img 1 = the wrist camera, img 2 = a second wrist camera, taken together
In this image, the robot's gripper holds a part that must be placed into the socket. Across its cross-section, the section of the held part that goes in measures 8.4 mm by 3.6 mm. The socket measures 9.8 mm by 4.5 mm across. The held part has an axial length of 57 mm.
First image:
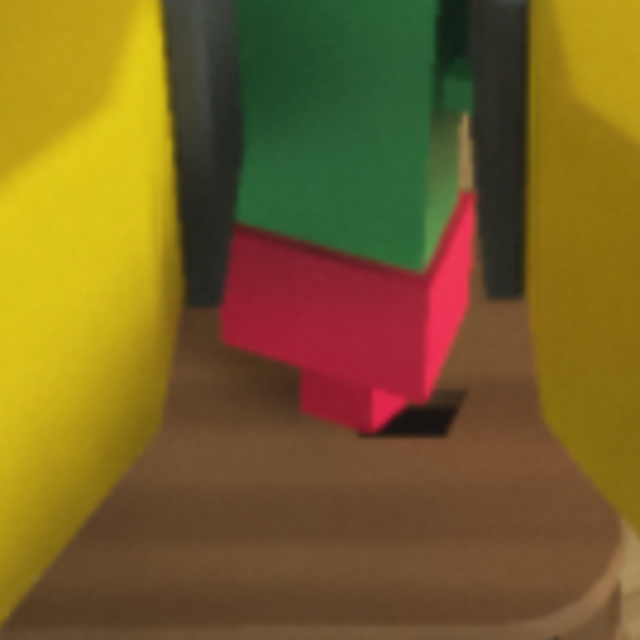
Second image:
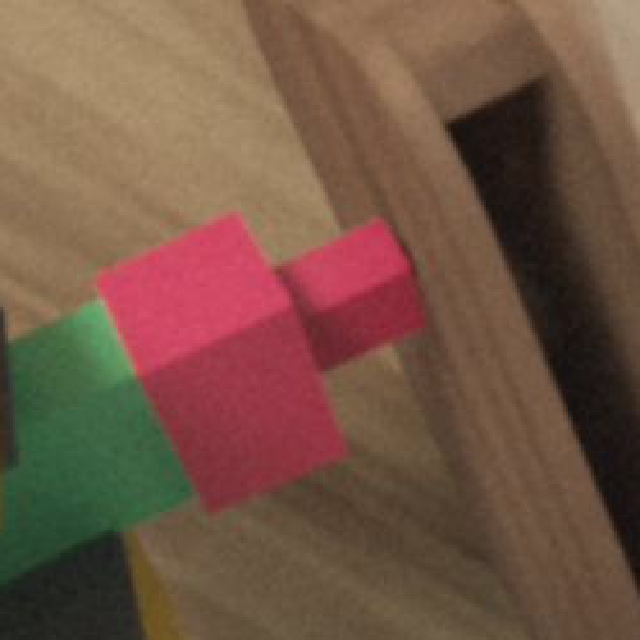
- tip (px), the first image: (344, 405)
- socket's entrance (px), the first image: (402, 413)
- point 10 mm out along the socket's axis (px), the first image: (403, 303)
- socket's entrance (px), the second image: (390, 222)
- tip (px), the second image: (406, 279)
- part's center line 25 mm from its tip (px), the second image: (46, 446)
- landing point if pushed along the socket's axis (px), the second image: (413, 276)
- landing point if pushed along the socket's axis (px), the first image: (344, 410)
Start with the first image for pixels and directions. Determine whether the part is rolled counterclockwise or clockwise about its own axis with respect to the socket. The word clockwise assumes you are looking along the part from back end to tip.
clockwise
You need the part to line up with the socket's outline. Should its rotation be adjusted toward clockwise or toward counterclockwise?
It should be adjusted toward counterclockwise.
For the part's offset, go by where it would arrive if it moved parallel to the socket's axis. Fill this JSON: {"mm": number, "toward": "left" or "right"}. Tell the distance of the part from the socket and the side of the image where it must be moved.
{"mm": 4.1, "toward": "right"}
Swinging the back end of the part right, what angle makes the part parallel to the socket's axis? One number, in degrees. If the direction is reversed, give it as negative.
-2
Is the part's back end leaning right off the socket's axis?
yes
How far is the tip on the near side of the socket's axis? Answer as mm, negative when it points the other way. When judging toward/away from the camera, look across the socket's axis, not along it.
-0.3
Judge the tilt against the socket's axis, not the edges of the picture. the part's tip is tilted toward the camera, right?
no
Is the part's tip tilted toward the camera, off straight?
No.
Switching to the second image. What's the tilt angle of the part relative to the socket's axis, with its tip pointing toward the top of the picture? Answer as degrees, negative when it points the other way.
-1
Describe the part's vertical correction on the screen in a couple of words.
Move it up
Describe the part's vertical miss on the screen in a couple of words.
Too far down
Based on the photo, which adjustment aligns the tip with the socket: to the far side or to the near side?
near side
